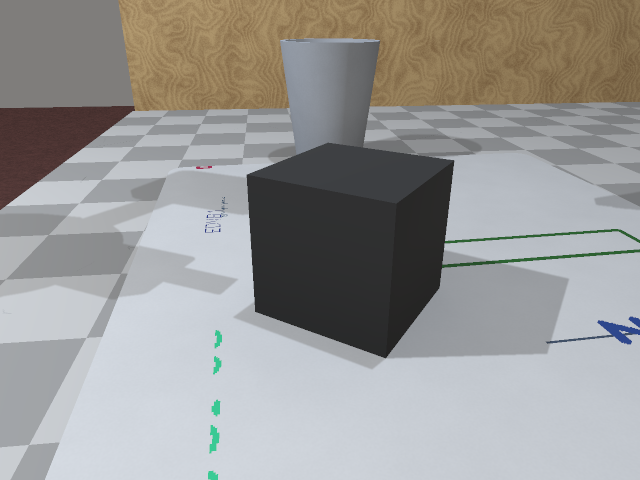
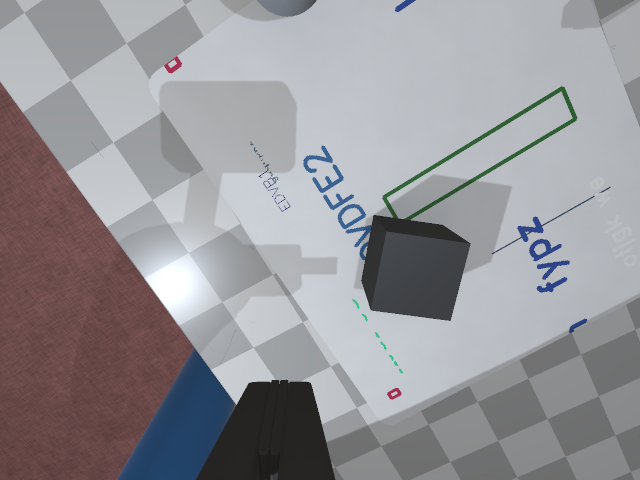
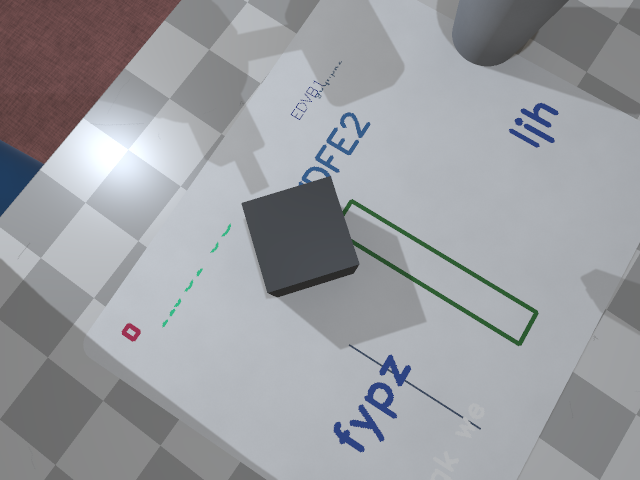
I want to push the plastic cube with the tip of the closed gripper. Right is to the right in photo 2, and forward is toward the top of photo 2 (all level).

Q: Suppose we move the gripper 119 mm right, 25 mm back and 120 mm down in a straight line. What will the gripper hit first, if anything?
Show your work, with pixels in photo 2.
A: Path of the gripper's tip: (280, 392) to (498, 296)
Height above the table: 187 mm to 68 mm
Nothing is in the way.
Answer: Nothing
